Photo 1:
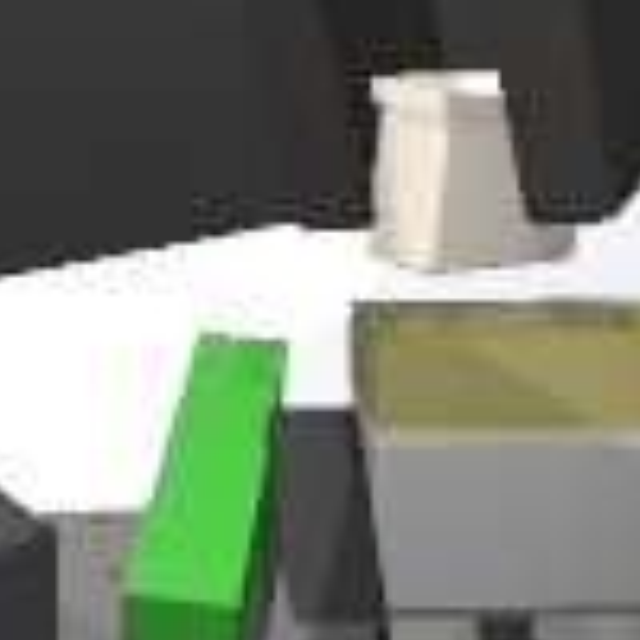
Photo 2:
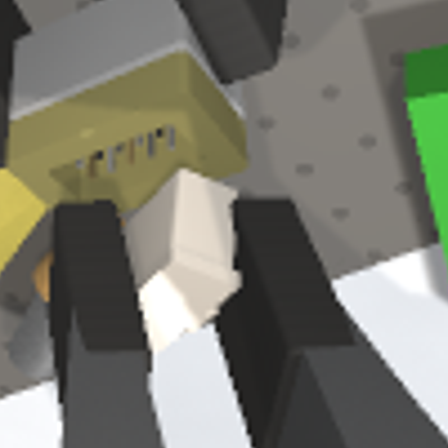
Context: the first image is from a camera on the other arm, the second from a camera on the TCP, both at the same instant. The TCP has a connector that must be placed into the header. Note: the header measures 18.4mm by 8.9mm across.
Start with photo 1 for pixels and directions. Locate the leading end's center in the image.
(470, 256)
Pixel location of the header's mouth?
(520, 319)
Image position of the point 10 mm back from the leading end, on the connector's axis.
(486, 143)
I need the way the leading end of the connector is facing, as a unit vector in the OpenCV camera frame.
[-0.07, 0.93, 0.36]
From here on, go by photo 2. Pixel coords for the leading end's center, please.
(174, 214)
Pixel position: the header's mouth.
(125, 166)
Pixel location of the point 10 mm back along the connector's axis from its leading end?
(167, 276)
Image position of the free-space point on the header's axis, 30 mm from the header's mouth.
(125, 369)
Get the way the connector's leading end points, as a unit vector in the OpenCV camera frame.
[0.20, -0.81, 0.55]
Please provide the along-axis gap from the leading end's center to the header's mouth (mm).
4.2
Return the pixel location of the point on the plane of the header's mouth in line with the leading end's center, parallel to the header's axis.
(173, 189)
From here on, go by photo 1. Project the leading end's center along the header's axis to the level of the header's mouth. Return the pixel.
(468, 302)
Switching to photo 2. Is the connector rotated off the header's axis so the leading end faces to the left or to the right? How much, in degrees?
6° right
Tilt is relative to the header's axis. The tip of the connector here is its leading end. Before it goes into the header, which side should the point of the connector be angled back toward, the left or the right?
It should be angled back toward the left.
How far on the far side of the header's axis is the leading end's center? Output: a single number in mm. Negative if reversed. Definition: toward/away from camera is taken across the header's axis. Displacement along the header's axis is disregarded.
5.4
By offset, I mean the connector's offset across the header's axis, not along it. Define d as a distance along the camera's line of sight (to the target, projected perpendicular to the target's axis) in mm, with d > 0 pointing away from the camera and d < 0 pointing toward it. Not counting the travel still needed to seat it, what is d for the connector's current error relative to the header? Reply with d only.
5.4
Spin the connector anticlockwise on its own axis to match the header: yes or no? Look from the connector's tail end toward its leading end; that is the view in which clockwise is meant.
No
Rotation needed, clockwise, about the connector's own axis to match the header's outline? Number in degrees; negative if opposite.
32
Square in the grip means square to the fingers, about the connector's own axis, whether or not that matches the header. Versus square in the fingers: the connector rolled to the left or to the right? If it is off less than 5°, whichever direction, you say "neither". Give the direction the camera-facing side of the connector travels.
Right
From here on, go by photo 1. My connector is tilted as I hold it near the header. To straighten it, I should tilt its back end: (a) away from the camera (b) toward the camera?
a
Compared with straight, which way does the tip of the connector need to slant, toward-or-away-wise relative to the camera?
Toward the camera
